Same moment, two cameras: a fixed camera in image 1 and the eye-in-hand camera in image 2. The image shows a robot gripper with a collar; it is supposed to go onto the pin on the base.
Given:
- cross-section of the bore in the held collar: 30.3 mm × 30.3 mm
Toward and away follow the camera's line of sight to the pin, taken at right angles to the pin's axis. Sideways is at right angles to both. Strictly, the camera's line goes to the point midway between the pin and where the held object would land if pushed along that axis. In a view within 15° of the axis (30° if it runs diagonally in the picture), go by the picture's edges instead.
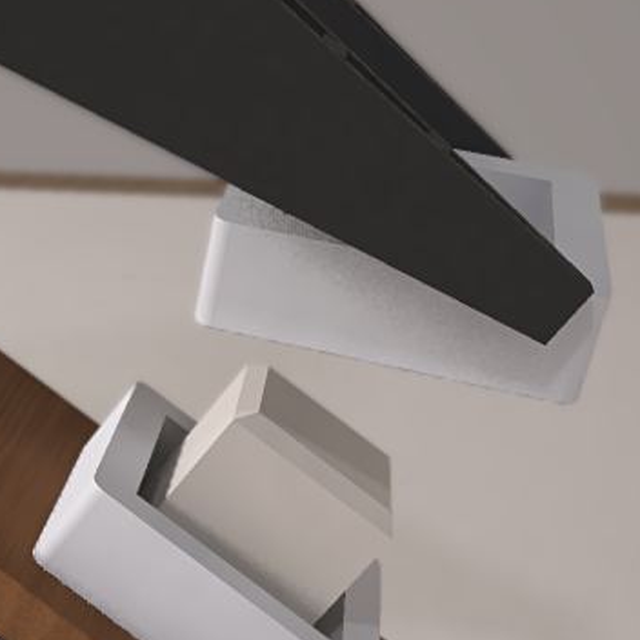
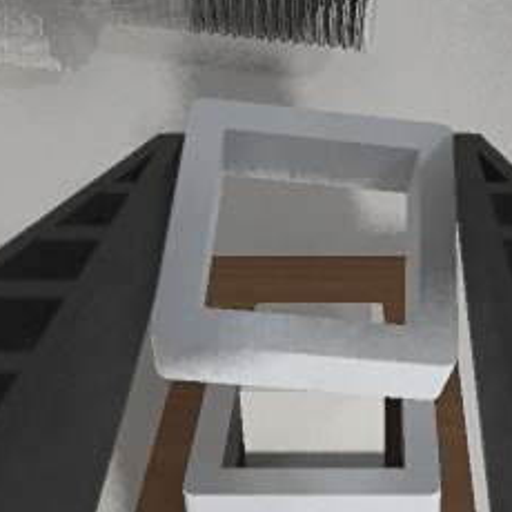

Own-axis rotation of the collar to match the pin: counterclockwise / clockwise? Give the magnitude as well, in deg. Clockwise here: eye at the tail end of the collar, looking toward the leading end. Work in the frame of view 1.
0.0°
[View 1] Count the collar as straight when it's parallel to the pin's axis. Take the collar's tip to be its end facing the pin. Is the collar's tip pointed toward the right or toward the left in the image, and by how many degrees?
Toward the right, 24.3°
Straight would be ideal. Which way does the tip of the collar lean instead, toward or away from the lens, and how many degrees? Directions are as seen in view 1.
Away from the lens, 13.2°
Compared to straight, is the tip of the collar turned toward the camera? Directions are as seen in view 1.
No
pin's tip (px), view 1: (326, 435)
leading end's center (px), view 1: (392, 296)
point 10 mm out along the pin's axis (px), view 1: (380, 374)
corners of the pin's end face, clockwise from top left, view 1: (268, 365), (389, 456), (390, 510), (258, 411)
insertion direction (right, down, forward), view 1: [-0.55, 0.73, 0.40]
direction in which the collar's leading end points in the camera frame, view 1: [-0.11, 0.87, 0.48]
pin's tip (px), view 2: (315, 336)
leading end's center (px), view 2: (309, 264)
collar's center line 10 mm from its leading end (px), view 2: (314, 231)
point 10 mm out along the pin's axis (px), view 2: (313, 288)
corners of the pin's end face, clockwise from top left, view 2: (264, 302), (372, 302), (371, 374), (252, 374)
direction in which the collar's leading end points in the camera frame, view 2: [-0.13, 0.56, 0.82]
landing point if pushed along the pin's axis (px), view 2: (313, 355)
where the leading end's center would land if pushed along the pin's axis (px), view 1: (294, 410)
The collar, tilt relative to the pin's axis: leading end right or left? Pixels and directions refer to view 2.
left
